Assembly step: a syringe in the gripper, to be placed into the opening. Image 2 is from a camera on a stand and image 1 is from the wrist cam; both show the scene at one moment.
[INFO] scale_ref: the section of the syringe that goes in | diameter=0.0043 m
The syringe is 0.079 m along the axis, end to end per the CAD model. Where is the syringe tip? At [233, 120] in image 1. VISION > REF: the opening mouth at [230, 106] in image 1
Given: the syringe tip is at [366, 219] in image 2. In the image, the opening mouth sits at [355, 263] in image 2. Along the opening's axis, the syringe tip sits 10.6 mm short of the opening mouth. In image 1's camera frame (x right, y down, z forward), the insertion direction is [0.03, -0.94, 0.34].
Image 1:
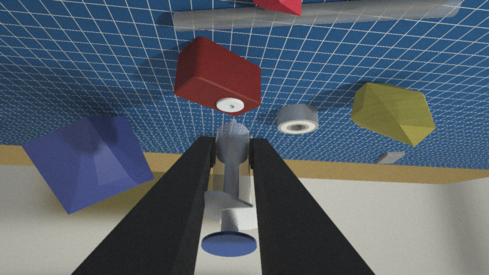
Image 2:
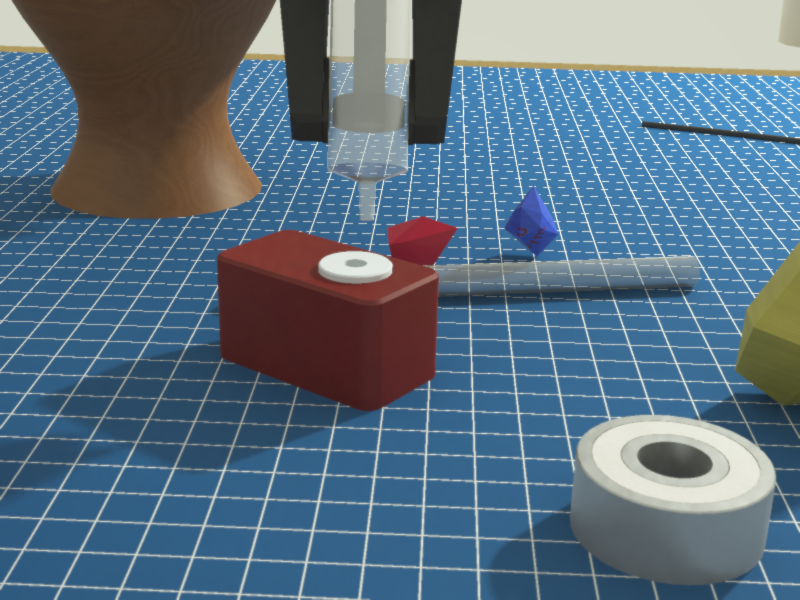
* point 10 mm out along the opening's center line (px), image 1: [229, 120]
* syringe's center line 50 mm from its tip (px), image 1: [231, 187]
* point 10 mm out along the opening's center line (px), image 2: [355, 224]
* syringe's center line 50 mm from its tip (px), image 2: [370, 16]
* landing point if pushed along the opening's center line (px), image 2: [366, 260]
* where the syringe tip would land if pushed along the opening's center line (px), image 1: [234, 105]
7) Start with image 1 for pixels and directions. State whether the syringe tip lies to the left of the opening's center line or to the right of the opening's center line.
right
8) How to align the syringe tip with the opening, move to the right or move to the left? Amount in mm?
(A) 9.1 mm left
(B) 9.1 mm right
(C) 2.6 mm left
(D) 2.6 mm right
C
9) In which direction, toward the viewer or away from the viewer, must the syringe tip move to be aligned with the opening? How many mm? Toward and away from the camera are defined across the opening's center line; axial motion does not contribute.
away, 1.8 mm
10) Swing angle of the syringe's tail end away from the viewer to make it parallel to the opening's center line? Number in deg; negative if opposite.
26
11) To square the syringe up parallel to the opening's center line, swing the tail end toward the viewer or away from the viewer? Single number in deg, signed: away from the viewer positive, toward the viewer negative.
26
